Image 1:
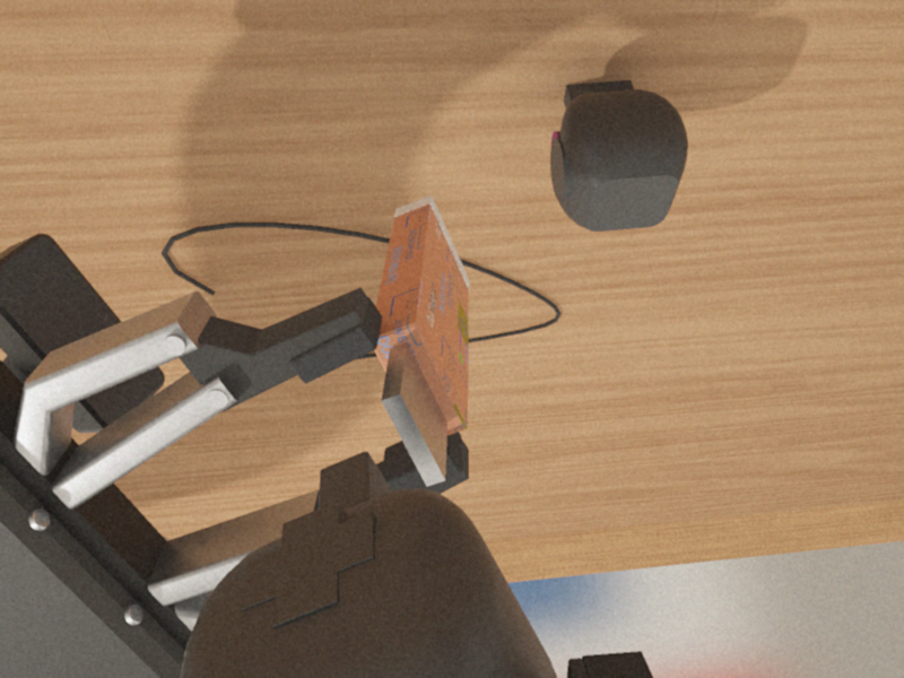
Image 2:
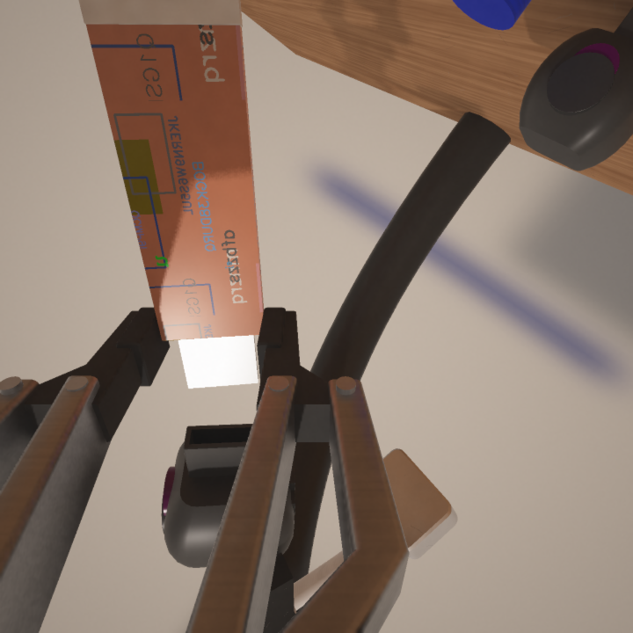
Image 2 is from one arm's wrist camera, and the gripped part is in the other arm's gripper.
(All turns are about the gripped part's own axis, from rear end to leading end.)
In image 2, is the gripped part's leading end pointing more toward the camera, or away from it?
toward
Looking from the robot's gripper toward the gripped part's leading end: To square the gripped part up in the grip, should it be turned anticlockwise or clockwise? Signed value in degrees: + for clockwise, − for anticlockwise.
23
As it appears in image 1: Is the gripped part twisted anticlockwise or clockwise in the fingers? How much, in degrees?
anticlockwise, 23°
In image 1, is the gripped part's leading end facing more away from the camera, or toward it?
away
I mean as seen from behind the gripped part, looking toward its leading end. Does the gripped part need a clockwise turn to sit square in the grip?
yes
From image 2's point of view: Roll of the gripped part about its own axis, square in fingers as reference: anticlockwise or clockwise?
clockwise
